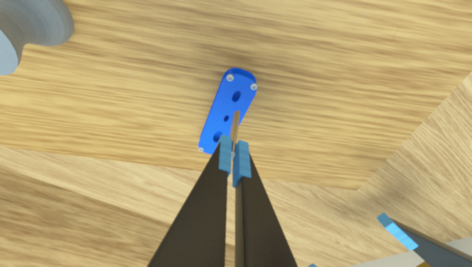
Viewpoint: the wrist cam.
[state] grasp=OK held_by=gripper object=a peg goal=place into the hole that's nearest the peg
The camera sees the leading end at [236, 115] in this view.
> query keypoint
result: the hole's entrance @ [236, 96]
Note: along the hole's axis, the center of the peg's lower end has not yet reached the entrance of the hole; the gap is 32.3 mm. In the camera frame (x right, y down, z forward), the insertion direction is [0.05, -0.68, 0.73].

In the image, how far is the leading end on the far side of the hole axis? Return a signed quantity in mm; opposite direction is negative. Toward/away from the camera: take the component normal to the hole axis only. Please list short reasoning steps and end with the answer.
Leading end at [236, 115], hole at [236, 96]
Gap along the axis ≈ 32.3 mm
Pushed straight in, it lands at [237, 95]
Its miss has a component of 1.9 px closer to the camera
Scale that way ≈ 0.86 px/mm
Offset = 1.9 / 0.86 = 2.2 mm
So: -2.2
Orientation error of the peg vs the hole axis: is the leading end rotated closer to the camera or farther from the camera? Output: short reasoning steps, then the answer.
Leading end at [236, 115]
30 mm back along its center line: [232, 141]
If it were straight, that would be at [234, 138]
The difference has a component of 3.0 px farther from the camera
At about 0.91 px/mm, that's 3.0 / 0.91 = 3.3 mm
Its rear end leans asin(3.3 / 30) = 6° that way, so its leading end points closer to the camera
So: Closer
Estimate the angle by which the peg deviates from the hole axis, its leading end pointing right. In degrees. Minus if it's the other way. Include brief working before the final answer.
Leading end at [236, 115]
30 mm back along its center line: [232, 141]
If it were straight, that would be at [234, 138]
The difference has a component of 1.8 px left
At about 1.28 px/mm, that's 1.8 / 1.28 = 1.4 mm
Its rear end leans asin(1.4 / 30) = 3° that way, so its leading end points right
So: +3
